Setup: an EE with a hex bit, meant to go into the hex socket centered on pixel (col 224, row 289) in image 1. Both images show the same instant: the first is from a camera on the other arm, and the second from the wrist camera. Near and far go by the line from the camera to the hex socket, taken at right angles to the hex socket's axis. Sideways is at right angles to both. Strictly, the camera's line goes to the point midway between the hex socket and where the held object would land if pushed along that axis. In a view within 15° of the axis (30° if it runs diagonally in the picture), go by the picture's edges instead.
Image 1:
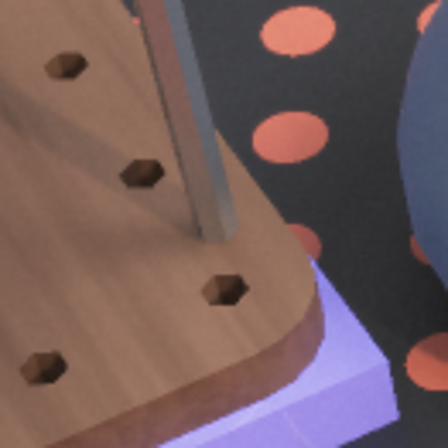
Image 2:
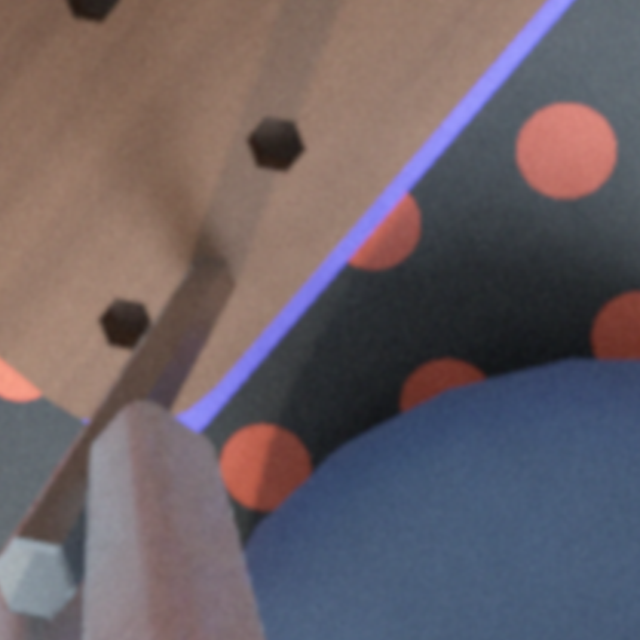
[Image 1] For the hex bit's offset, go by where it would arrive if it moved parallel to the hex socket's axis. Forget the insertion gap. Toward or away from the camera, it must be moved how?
Toward the camera
